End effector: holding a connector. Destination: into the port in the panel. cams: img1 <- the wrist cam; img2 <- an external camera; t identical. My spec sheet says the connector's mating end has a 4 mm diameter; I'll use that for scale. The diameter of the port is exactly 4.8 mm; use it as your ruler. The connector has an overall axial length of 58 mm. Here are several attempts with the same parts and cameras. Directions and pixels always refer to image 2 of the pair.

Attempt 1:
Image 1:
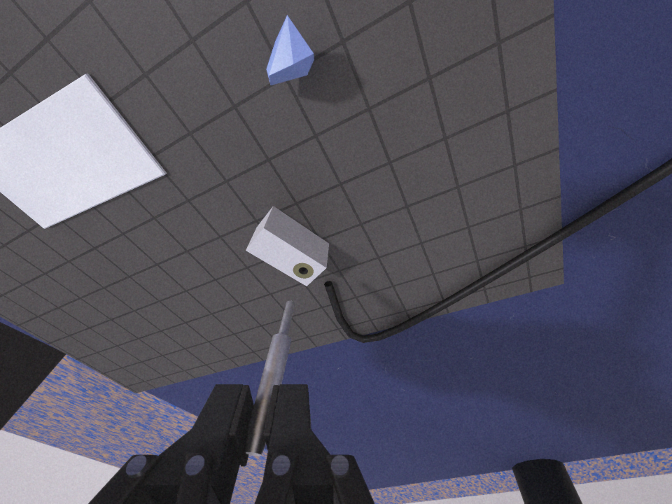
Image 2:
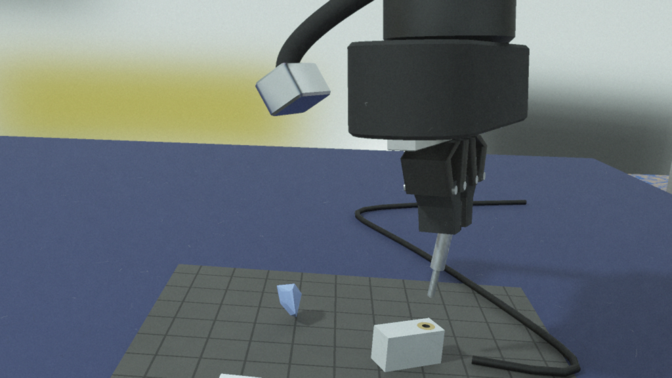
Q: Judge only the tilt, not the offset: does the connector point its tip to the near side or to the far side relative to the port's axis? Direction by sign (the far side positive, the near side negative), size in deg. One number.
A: 5

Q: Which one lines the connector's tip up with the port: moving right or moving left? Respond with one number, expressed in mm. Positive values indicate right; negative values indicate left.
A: -0.8

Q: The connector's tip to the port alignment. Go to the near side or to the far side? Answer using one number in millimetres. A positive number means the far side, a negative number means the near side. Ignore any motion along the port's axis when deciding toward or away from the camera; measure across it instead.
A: 3.5

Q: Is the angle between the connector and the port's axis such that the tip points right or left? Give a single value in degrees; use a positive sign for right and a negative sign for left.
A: -6

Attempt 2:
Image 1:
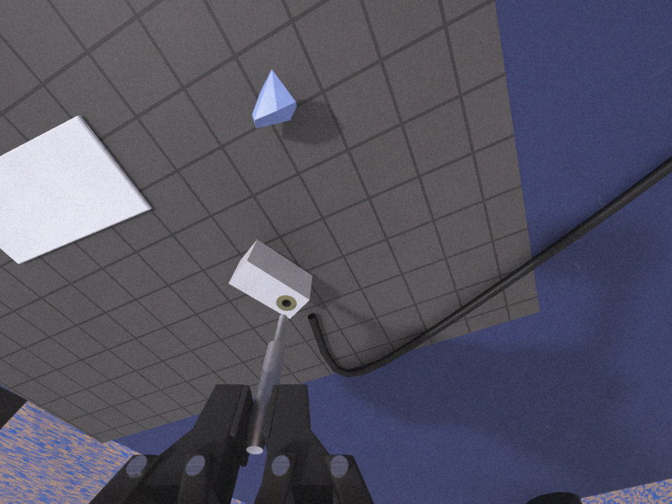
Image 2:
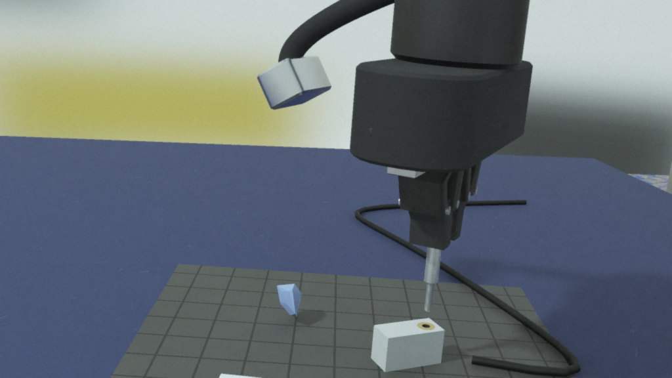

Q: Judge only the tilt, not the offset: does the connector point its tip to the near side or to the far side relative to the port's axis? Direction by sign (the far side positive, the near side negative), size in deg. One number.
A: 0

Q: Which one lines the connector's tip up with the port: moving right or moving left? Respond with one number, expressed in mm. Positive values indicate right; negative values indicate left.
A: 0.0

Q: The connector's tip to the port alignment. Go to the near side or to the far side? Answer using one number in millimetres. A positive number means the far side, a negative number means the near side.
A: 0.0

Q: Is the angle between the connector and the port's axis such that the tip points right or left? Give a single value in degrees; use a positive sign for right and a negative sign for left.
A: 0

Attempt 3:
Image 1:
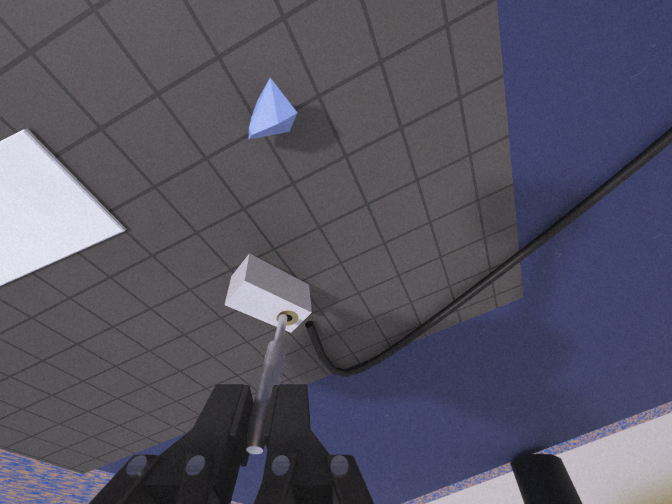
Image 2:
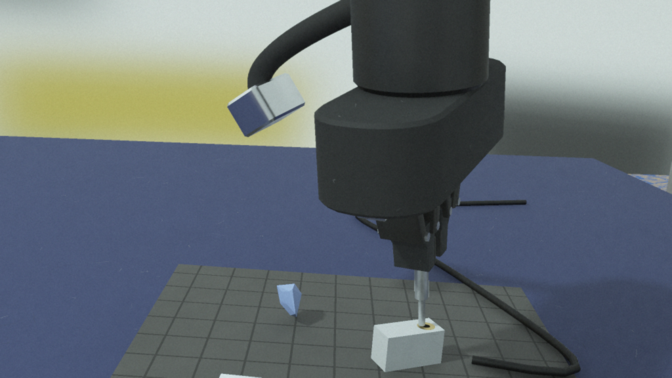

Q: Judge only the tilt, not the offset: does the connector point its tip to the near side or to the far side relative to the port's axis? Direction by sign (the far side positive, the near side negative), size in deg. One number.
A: 7

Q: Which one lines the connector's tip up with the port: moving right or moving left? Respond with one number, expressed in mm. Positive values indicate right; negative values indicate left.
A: 2.4

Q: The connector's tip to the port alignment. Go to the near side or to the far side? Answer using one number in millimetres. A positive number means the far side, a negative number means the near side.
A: 1.0

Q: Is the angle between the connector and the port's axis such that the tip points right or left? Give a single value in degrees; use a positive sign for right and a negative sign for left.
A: 6
